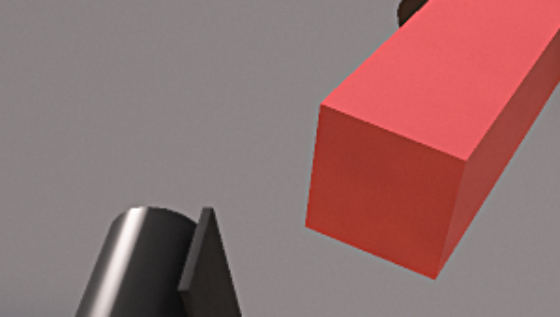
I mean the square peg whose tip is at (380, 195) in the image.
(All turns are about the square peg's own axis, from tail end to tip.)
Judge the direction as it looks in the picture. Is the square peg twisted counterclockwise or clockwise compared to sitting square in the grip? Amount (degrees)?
17.6 degrees clockwise
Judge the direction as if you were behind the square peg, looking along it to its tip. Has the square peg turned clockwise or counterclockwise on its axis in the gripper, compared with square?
counterclockwise
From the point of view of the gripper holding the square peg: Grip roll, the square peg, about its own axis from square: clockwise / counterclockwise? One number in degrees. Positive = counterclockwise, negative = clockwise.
17.6
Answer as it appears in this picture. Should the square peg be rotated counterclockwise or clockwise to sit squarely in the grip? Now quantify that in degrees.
17.6 degrees counterclockwise
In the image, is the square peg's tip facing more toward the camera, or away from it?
toward
